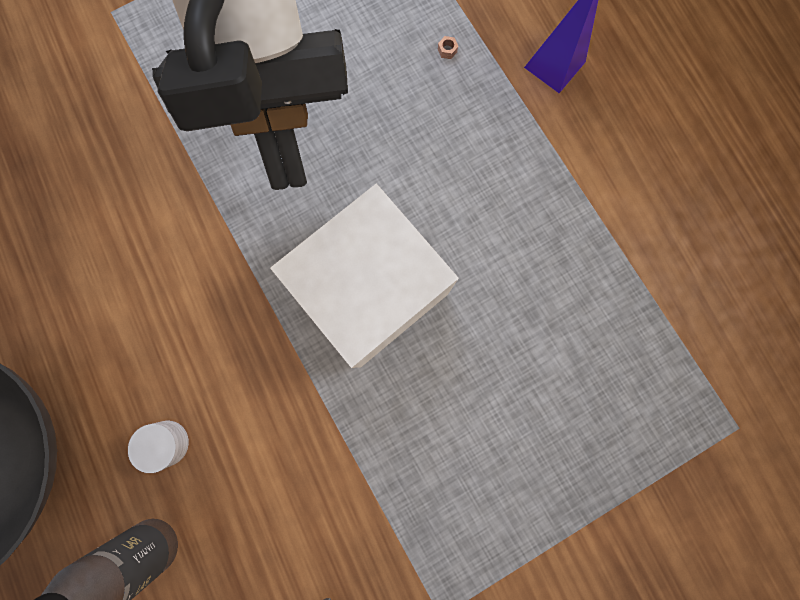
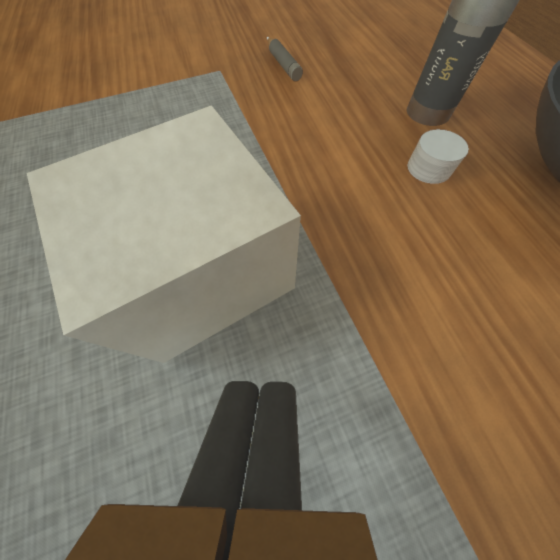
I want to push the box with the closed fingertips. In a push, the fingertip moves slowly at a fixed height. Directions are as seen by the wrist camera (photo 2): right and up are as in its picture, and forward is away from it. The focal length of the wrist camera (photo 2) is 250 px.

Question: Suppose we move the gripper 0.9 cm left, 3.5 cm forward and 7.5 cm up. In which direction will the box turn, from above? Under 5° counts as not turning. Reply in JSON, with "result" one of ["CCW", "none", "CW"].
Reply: {"result": "CCW"}
